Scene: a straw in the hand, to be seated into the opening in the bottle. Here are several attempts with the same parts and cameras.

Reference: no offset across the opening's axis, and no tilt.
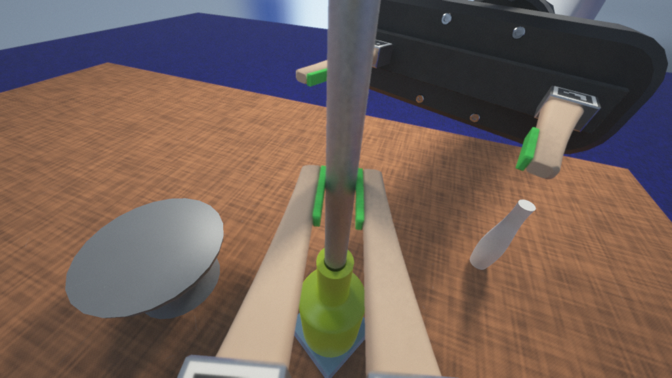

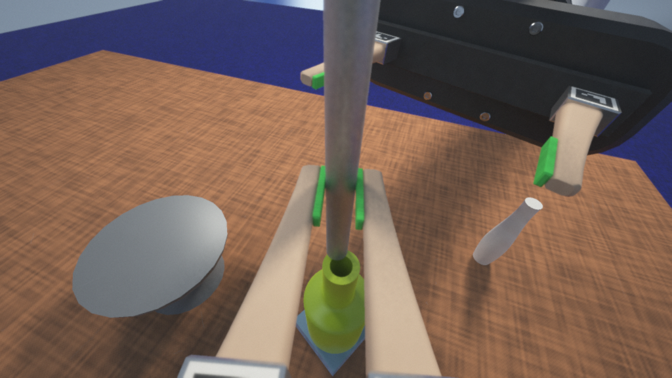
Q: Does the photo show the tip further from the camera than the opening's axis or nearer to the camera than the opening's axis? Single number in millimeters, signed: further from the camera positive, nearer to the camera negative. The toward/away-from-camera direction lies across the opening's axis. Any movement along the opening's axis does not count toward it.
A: +6.6
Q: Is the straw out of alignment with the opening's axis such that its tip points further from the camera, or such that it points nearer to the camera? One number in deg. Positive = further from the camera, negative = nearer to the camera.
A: +3

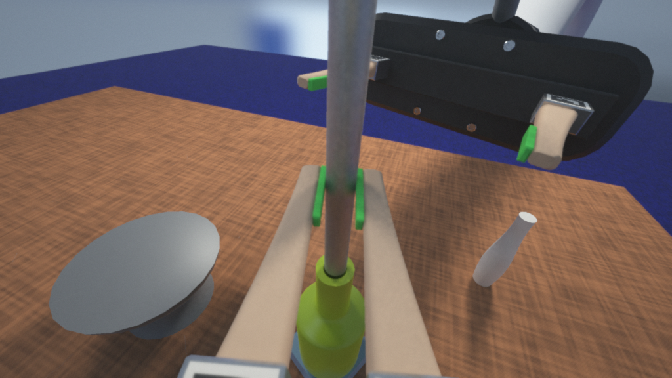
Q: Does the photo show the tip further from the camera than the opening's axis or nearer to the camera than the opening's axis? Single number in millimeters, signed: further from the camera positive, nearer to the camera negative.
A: +0.3
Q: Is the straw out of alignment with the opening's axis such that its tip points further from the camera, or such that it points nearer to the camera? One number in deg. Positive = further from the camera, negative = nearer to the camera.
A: +1

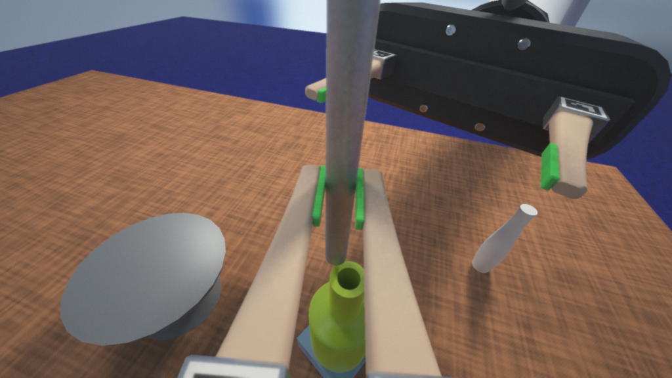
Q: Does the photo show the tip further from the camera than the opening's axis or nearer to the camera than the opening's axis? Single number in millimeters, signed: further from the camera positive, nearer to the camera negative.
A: +7.7
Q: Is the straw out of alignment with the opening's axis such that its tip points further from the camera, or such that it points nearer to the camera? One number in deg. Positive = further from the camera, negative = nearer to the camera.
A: +3
